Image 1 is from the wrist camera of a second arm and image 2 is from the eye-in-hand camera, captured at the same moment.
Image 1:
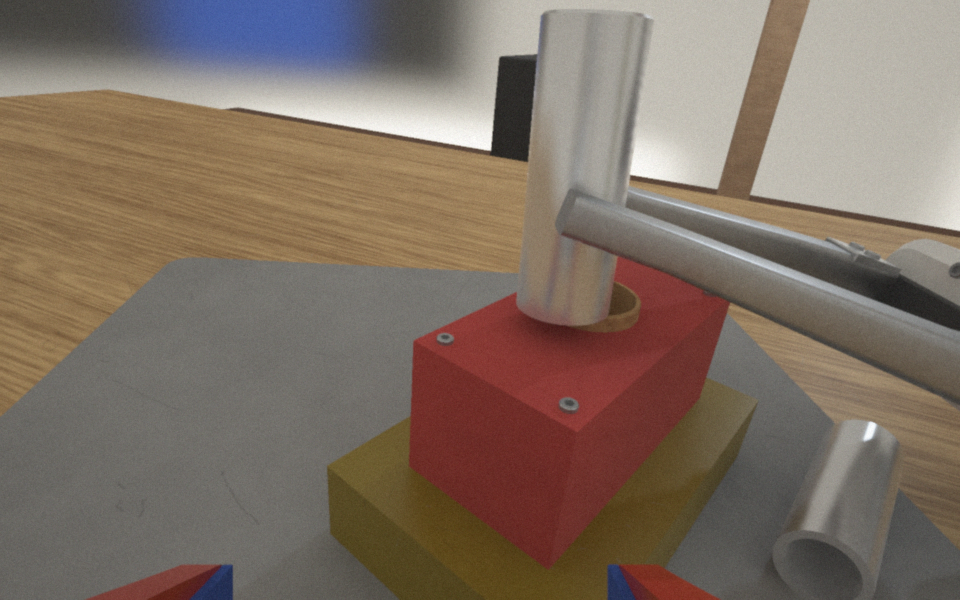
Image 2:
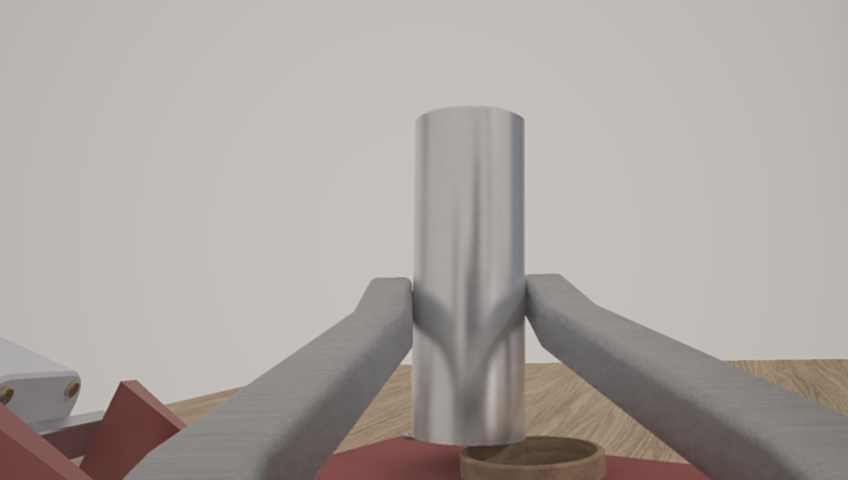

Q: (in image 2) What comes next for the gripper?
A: Swing the held pipe's top 4° to the left and 2° nearer to the camera, pivoting on its tip. Shift the held pipe 13 mm to the right and 9 mm nearer to the camera. Then slide it straight in.
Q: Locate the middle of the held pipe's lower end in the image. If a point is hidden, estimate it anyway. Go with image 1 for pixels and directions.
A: x=562, y=305
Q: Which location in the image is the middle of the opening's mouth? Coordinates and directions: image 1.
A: x=590, y=293
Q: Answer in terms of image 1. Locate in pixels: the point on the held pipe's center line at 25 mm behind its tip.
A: x=573, y=213
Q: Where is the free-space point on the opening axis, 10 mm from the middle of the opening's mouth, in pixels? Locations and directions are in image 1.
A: x=596, y=261
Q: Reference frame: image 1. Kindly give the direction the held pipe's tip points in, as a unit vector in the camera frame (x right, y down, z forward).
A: [-0.05, 0.92, 0.39]
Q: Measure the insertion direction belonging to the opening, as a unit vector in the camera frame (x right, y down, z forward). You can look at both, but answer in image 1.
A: [-0.08, 0.89, 0.45]
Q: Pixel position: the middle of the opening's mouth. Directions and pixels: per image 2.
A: x=531, y=449
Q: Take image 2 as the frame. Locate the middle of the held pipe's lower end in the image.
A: x=468, y=435
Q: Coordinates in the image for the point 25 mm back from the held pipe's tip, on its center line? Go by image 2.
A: x=468, y=317
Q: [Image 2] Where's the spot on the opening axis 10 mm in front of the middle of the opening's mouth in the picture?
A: x=528, y=399
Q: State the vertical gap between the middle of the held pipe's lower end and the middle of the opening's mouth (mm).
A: 2
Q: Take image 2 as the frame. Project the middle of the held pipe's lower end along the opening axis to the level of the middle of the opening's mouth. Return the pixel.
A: x=468, y=442
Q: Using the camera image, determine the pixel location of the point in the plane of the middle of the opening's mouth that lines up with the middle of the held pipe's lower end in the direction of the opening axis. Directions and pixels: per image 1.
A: x=561, y=310
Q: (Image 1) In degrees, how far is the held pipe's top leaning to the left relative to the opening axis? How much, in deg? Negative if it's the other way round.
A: 3
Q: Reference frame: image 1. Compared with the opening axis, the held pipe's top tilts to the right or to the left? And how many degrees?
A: 3° left
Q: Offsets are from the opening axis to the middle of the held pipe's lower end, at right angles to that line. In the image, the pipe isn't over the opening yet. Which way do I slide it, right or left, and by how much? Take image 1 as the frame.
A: Right, 7 mm
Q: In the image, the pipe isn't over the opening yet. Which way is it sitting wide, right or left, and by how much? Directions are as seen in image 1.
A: Left, 7 mm
